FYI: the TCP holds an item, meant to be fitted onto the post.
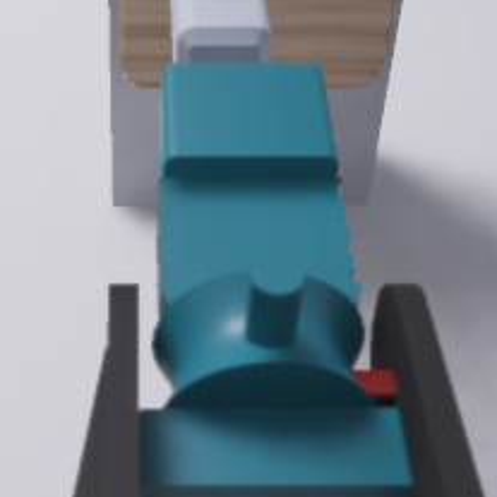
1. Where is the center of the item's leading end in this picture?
(237, 127)
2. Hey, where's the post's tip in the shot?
(223, 76)
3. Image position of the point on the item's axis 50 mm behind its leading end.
(262, 394)
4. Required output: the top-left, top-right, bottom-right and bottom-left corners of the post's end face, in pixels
(190, 45), (261, 45), (256, 105), (188, 105)
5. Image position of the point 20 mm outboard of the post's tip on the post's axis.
(231, 154)
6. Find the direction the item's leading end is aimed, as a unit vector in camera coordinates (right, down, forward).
[0.00, -0.75, 0.66]
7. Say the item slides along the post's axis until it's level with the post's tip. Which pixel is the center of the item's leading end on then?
(232, 82)
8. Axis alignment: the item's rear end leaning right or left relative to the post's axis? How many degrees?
0°
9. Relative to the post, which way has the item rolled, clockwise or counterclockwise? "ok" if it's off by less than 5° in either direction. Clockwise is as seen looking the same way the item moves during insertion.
ok
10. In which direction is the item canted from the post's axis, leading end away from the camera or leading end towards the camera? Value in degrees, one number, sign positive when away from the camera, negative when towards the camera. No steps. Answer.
-4
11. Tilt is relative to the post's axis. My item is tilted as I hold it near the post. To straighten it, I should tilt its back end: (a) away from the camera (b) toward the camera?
b
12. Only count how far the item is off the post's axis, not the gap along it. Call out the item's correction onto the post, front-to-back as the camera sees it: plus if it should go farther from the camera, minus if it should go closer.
-1 mm
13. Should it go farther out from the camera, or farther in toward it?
Farther in toward the camera, 1 mm.
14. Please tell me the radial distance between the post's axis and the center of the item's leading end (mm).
2 mm
